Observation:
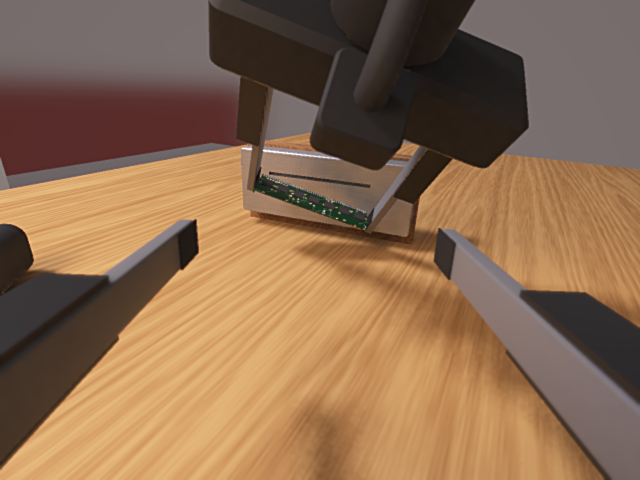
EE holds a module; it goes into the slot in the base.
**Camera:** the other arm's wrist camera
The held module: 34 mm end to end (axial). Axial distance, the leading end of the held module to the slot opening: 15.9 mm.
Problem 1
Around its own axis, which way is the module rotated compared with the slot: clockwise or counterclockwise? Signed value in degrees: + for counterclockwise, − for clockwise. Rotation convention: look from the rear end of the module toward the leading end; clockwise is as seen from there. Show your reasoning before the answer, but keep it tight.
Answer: Across its leading end, its midline runs from [265, 175] to [363, 211]
Matched to the slot, that would run from [263, 191] to [367, 196]
So it's rolled about 19° clockwise
So: -19
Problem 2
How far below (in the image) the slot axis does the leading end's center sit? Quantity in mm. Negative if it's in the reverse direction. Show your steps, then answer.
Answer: Leading end at [315, 193], slot at [317, 179]
Gap along the axis ≈ 15.9 mm
Pushed straight in, it lands at [321, 189]
Its miss has a component of 9.5 px down in the image
Scale that way ≈ 1.05 px/mm
Offset = 9.5 / 1.05 = 9.0 mm
So: 9.0
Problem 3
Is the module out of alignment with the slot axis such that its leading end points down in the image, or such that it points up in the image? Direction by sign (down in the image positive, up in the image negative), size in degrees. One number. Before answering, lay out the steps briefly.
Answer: Leading end at [315, 193]
30 mm back along its center line: [311, 208]
If it were straight, that would be at [302, 202]
The difference has a component of 4.9 px down in the image
At about 1.16 px/mm, that's 4.9 / 1.16 = 4.2 mm
Its rear end leans asin(4.2 / 30) = 8° that way, so its leading end points up in the image
So: -8
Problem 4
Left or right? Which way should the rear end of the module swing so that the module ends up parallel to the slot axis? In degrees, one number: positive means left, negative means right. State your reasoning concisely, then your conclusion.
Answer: Leading end at [315, 193]
30 mm back along its center line: [311, 208]
If it were straight, that would be at [302, 202]
The difference has a component of 8.6 px right
At about 1.13 px/mm, that's 8.6 / 1.13 = 7.6 mm
Its rear end leans asin(7.6 / 30) = 15° that way, so its leading end points left
So: 15
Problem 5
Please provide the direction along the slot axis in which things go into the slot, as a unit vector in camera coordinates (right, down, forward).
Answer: [0.34, -0.36, 0.87]
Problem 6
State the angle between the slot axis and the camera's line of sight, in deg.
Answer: 24
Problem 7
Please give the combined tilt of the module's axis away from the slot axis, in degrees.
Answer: 17
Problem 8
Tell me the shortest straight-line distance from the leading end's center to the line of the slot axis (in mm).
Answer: 9.9
